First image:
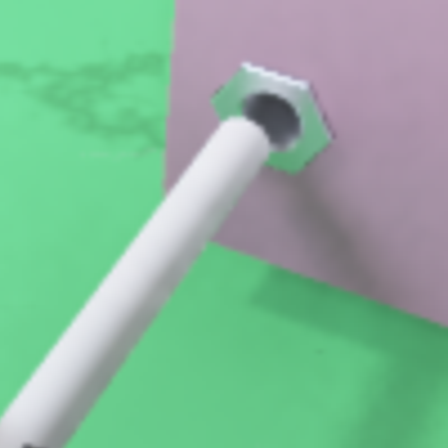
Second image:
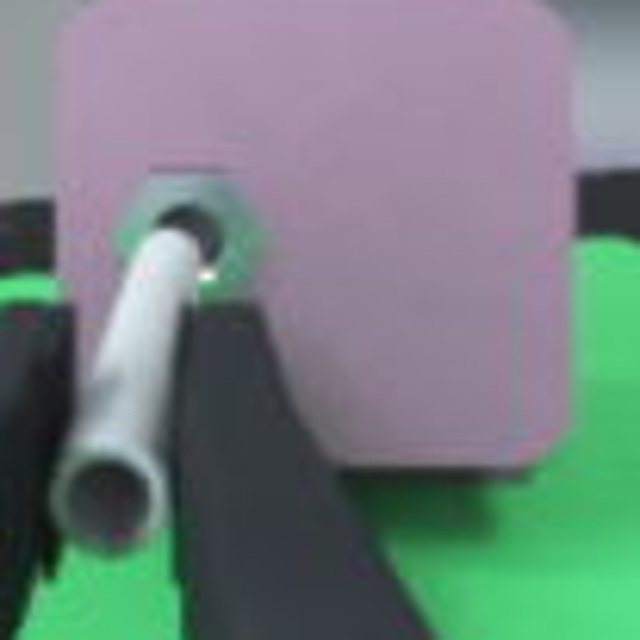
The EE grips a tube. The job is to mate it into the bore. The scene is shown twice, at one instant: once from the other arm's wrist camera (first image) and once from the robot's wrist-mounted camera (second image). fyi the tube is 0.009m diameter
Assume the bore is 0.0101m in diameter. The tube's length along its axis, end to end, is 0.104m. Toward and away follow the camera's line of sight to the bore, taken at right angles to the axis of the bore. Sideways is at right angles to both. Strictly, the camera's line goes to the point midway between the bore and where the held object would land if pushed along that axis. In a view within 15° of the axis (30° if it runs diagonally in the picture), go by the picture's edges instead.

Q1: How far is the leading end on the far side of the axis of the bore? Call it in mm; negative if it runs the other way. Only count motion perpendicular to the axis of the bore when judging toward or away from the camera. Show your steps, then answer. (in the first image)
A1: Leading end at (243, 142), bore at (270, 121)
Gap along the axis ≈ 4.1 mm
Pushed straight in, it lands at (254, 128)
Its miss has a component of 14.4 px to the far side
Scale that way ≈ 4.65 px/mm
Offset = 14.4 / 4.65 = 3.1 mm
So: 3.1
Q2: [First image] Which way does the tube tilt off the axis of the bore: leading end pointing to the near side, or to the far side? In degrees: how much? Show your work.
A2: If it were straight, the tube would be seen about 43° from end-on
It's seen about 41° from end-on
Its tail end leans 43 - 41 = 2° to the near side, so its leading end points to the far side
So: 2 degrees to the far side
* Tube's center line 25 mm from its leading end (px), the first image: (178, 232)
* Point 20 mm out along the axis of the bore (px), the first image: (219, 194)
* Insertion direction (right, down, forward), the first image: [0.44, -0.50, 0.75]
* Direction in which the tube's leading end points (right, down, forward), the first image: [0.43, -0.48, 0.76]
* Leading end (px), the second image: (168, 263)
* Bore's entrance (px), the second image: (188, 241)
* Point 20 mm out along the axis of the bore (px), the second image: (182, 270)
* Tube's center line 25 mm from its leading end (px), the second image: (159, 299)
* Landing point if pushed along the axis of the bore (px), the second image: (170, 258)
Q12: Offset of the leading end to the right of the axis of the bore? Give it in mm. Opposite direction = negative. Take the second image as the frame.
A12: -2.5
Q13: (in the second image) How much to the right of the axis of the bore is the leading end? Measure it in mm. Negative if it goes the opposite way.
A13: -2.5
